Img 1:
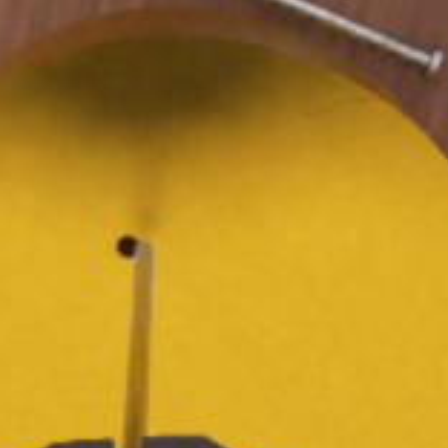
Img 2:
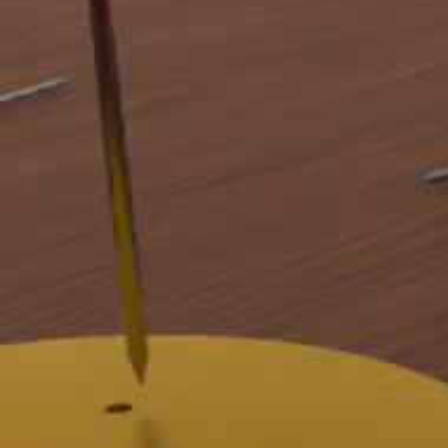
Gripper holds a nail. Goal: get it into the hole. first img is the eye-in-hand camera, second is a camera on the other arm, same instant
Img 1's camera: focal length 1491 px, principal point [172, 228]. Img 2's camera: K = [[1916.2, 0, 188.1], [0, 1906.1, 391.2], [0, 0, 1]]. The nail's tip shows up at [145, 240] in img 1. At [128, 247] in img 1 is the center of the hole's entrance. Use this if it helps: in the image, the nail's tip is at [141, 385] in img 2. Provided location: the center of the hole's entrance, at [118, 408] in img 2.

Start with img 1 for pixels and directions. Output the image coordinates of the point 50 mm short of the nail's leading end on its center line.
[136, 412]

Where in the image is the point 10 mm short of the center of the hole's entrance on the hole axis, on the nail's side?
[125, 270]

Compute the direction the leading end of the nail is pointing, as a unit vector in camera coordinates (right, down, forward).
[0.00, -0.30, 0.95]

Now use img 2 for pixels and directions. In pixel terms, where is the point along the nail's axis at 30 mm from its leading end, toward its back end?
[110, 102]

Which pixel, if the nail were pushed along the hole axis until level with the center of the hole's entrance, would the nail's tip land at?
[143, 406]

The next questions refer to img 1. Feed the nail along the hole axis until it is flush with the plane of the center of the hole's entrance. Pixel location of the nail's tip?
[145, 235]

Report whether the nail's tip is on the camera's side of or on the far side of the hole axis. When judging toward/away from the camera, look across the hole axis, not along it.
camera's side

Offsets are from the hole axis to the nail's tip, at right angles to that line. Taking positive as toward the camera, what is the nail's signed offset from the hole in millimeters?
+1.6 mm

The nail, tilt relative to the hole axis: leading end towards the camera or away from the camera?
towards
